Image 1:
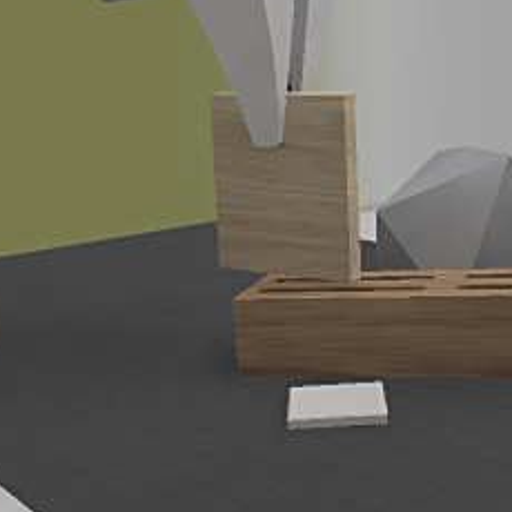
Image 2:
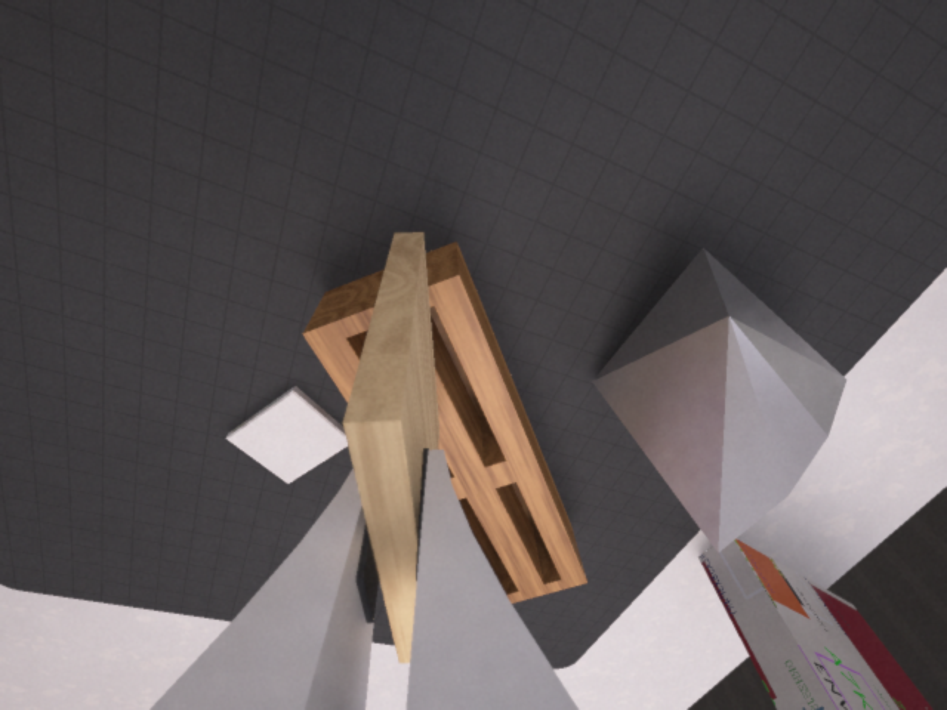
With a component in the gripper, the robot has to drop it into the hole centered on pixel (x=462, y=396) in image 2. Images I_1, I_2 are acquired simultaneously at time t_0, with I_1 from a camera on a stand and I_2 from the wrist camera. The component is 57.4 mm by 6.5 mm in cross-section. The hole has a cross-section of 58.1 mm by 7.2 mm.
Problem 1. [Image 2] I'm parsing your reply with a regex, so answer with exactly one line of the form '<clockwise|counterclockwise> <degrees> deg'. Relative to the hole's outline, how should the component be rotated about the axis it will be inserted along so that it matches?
counterclockwise 19 deg

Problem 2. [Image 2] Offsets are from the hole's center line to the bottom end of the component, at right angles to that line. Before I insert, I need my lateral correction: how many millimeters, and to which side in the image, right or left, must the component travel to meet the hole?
11.6 mm, right

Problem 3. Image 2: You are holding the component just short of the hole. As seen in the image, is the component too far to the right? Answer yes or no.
No

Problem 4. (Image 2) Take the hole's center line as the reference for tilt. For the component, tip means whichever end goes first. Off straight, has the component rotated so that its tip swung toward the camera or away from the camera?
Toward the camera

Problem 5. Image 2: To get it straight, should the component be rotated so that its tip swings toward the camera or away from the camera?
Away from the camera

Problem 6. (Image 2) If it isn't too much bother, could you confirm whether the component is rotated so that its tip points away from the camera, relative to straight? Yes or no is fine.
No

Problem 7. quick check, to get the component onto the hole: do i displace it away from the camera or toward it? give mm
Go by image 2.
away from the camera, 19.5 mm
